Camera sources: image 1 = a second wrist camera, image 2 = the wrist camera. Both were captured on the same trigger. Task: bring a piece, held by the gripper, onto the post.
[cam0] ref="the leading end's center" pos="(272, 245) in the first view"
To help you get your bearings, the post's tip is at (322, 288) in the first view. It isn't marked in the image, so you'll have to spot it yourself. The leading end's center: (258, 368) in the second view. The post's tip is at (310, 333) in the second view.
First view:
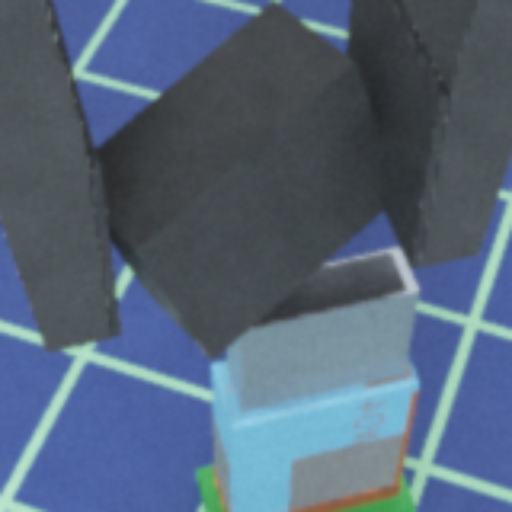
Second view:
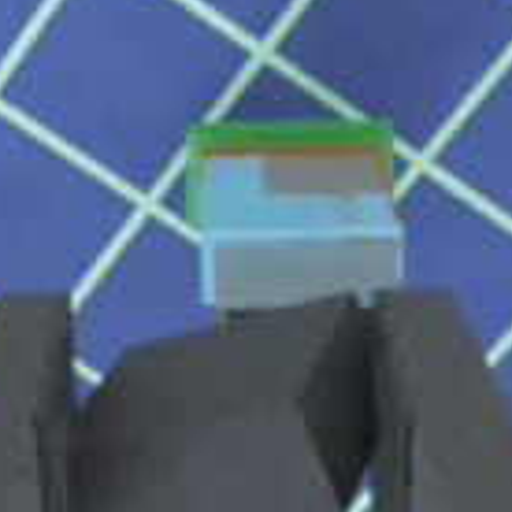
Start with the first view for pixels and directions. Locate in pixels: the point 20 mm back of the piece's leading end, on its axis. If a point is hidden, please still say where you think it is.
(215, 135)
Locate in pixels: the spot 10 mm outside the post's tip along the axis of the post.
(327, 231)
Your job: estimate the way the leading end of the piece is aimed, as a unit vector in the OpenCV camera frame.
[0.28, 0.49, 0.83]
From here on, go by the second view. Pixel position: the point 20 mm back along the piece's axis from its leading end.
(197, 473)
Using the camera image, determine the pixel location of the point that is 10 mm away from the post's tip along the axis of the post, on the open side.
(316, 377)
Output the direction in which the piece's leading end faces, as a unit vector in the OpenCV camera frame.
[0.34, -0.39, 0.85]
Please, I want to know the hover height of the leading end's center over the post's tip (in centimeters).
0.90 cm
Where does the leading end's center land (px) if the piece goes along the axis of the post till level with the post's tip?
(256, 329)
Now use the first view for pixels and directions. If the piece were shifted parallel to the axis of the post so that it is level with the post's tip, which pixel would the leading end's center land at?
(271, 296)
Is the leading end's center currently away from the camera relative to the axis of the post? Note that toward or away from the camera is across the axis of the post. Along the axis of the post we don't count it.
No
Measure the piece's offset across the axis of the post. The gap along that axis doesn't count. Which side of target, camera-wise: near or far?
Near.
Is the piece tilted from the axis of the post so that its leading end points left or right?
Right
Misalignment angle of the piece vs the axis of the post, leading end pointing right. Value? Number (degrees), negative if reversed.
16
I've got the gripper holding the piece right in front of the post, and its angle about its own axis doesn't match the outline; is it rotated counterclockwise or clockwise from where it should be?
It's rotated 22° counterclockwise from where it should be.
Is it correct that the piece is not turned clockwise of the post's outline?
Yes
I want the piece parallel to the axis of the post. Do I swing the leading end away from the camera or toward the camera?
Toward
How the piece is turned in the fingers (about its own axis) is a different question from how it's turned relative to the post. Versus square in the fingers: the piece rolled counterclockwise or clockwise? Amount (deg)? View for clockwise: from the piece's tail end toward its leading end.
Counterclockwise, 22°
